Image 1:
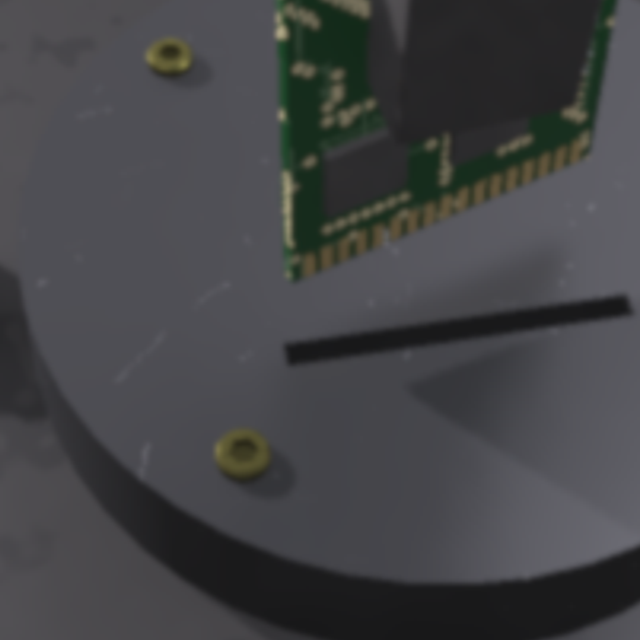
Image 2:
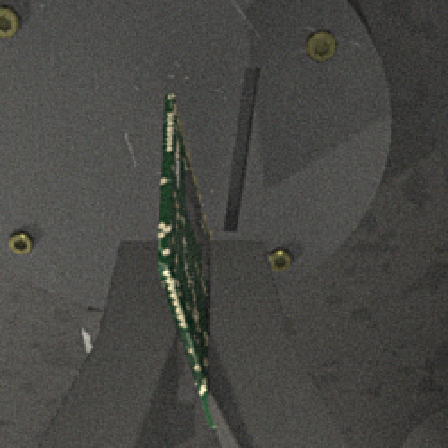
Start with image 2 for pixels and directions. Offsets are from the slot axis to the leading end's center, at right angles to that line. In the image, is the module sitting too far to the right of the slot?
No

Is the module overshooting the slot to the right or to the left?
left

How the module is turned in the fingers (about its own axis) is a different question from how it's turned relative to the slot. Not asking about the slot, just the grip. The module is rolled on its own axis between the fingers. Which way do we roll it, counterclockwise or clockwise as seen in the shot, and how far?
Clockwise, 12°

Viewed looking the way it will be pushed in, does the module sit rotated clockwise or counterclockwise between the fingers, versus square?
counterclockwise

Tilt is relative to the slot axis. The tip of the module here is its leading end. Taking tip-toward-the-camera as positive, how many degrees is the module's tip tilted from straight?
2 degrees

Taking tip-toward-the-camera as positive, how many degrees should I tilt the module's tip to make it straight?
-2 degrees

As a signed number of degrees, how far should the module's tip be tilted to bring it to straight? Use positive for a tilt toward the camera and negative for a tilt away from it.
-2°

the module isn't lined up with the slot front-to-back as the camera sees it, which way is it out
forward, toward the camera

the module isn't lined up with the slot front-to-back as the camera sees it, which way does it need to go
back, away from the camera

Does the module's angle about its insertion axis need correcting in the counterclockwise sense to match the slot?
No.

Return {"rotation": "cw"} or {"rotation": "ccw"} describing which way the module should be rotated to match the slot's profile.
{"rotation": "cw"}

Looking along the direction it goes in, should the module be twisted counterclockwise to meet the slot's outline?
No.
